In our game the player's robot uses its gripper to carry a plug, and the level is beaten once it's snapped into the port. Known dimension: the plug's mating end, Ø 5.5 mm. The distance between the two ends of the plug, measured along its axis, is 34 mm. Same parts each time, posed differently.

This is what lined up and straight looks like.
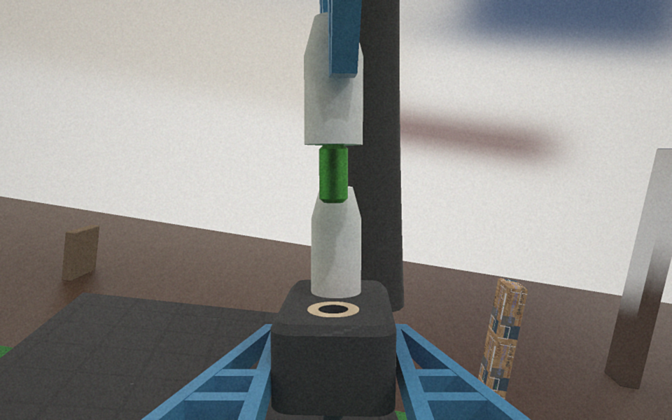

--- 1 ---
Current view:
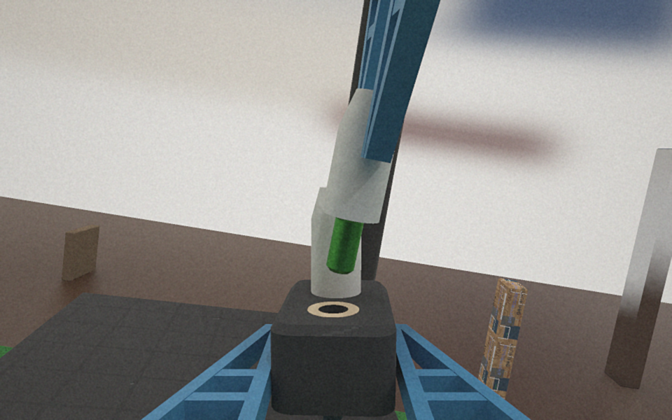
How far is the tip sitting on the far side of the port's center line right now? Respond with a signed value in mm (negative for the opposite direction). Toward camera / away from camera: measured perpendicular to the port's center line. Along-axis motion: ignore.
-0.7

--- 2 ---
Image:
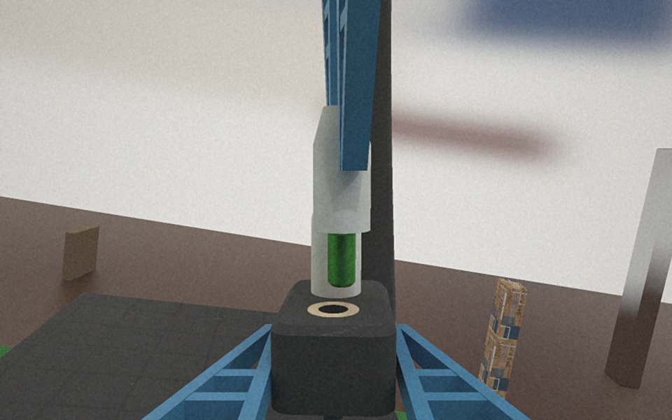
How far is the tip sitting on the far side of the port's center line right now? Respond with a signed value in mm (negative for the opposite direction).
0.2
